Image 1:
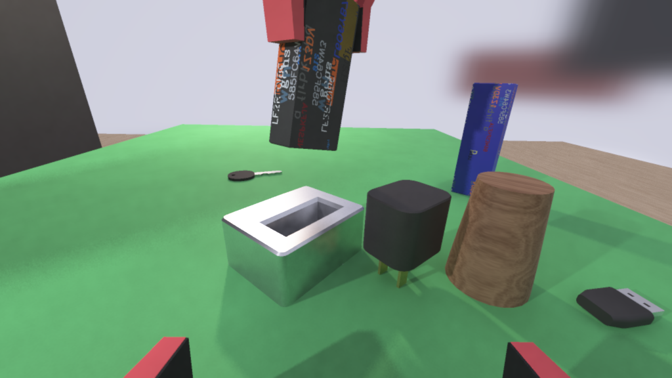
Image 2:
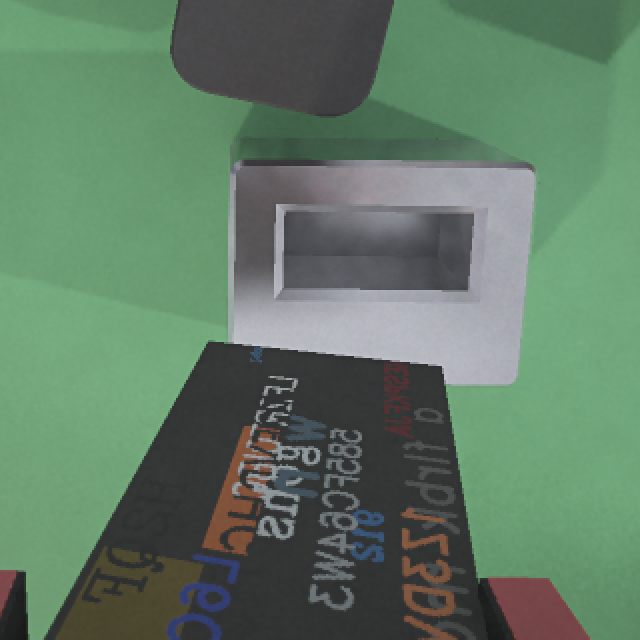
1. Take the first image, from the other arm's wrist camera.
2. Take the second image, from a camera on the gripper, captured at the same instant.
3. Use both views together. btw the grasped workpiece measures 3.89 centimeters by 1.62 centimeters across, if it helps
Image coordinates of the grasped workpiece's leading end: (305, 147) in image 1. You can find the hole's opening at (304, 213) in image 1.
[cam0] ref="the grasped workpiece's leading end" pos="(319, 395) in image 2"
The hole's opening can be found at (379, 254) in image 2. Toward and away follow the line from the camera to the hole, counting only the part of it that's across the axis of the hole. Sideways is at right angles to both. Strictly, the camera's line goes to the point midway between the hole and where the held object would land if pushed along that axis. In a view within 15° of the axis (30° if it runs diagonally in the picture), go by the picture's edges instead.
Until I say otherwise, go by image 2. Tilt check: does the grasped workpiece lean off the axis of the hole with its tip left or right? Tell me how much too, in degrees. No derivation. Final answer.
Right, 11 degrees
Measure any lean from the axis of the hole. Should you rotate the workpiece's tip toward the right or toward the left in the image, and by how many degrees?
Toward the left, 11°
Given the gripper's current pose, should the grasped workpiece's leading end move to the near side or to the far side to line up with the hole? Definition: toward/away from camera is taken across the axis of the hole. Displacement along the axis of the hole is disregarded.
Near side
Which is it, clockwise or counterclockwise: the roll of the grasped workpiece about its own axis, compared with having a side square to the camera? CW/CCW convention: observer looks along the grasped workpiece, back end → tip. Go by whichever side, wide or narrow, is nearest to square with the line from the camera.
Counterclockwise
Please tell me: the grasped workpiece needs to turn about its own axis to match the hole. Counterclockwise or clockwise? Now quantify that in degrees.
0 degrees
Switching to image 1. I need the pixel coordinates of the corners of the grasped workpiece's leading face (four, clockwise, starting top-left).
(270, 143), (317, 147), (335, 151), (289, 147)
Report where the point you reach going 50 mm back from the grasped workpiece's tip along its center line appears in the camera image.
(317, 54)
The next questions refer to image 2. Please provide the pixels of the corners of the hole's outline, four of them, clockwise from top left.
(285, 213), (477, 215), (471, 294), (283, 291)
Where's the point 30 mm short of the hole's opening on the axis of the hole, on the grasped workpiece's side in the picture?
(416, 310)
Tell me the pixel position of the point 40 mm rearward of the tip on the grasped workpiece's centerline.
(290, 564)
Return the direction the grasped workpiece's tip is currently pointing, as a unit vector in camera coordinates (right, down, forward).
[0.22, -0.18, 0.96]
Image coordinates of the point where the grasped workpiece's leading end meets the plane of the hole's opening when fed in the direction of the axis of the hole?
(300, 319)
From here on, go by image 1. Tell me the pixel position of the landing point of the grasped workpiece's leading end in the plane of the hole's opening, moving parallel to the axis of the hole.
(306, 197)
